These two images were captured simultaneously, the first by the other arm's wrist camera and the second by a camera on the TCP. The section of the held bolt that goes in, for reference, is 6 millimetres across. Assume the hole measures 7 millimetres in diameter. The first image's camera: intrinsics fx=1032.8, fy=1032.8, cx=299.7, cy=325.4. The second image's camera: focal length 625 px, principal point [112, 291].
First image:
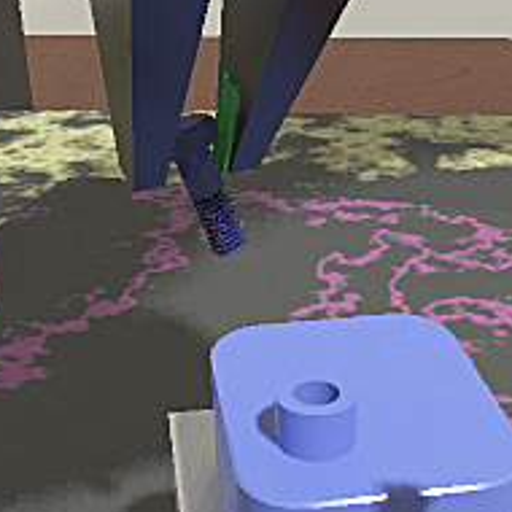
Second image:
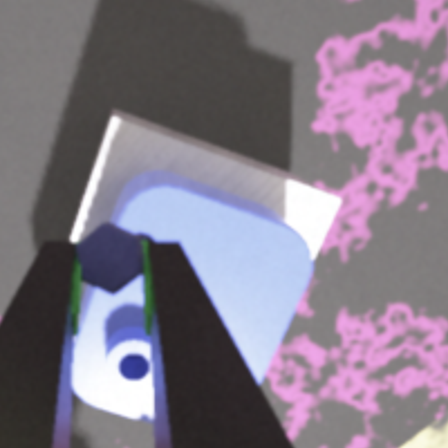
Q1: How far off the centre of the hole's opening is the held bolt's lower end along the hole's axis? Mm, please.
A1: 12 mm
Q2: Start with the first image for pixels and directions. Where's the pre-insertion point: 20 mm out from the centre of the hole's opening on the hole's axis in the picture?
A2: [316, 267]
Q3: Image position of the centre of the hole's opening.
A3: [316, 392]
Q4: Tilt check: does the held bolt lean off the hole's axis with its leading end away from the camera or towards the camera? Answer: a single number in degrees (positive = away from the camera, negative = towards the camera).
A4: -1
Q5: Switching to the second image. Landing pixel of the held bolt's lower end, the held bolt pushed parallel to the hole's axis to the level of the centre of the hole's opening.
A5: [139, 233]
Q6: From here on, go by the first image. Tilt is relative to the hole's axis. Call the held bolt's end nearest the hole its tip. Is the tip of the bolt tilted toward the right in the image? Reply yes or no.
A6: yes
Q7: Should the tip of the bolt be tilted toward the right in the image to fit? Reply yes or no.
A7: no
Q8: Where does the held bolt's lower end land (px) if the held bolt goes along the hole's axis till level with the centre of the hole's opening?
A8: [233, 313]
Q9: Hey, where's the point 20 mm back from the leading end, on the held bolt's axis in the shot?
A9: [183, 135]
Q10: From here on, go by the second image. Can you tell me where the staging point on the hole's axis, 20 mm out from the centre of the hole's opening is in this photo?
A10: [137, 415]
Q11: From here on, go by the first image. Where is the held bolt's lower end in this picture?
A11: [231, 248]
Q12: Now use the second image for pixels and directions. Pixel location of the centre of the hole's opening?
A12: [134, 367]
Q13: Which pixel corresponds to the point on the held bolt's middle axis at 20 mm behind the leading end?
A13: [110, 258]
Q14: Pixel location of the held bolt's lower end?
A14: [142, 248]
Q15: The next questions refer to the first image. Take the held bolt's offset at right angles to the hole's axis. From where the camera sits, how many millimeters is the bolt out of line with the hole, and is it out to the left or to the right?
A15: 13 mm, to the left
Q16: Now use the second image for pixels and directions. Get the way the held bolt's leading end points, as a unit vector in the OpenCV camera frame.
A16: [0.28, -0.14, 0.95]
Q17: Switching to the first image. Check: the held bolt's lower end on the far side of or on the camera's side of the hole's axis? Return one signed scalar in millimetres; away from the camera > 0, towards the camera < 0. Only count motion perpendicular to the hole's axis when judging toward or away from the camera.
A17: 26
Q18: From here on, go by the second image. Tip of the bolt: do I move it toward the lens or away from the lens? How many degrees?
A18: Toward the lens, 12°
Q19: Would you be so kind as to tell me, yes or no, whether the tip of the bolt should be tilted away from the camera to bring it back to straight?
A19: No
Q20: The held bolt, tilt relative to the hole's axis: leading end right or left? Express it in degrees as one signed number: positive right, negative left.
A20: 15
